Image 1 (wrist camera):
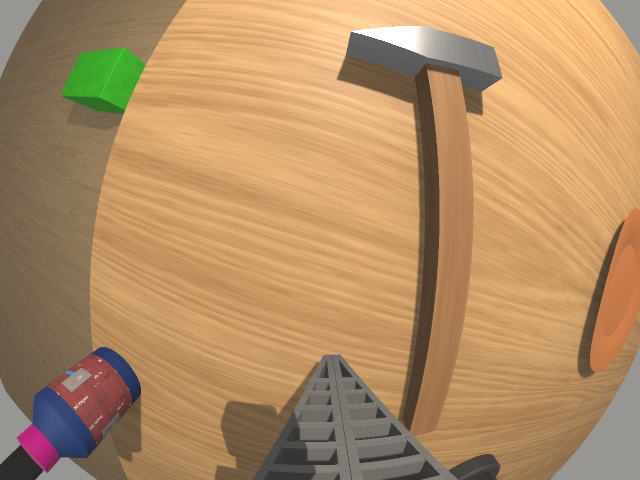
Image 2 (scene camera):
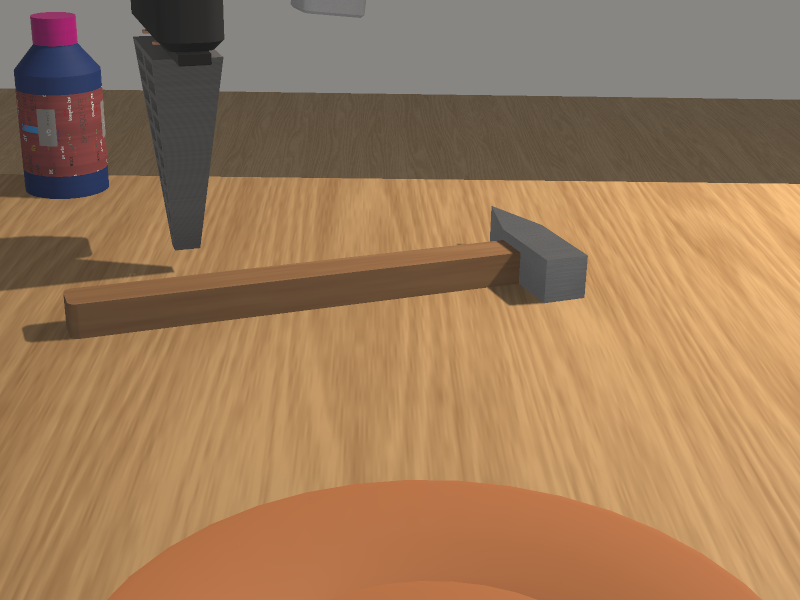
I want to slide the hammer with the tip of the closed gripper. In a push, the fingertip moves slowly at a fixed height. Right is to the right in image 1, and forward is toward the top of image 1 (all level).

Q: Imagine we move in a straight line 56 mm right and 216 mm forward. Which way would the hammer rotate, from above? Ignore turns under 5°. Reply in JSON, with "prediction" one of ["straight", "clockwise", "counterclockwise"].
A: {"prediction": "clockwise"}
